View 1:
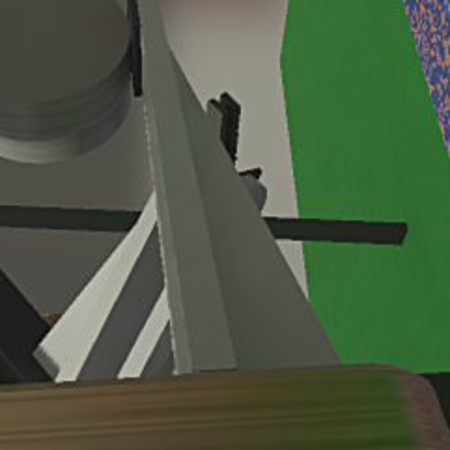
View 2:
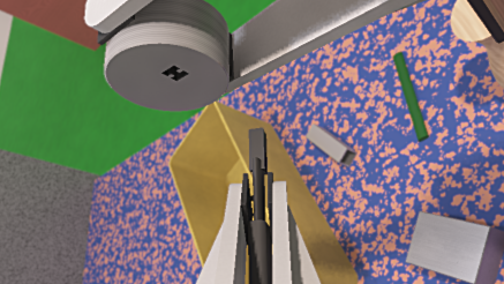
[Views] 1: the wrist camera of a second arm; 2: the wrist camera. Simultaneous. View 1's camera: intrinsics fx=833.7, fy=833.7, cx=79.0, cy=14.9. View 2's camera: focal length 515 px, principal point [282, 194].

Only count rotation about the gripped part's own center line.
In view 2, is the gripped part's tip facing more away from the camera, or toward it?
Away
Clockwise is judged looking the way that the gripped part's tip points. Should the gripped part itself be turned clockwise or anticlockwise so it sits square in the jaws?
Clockwise
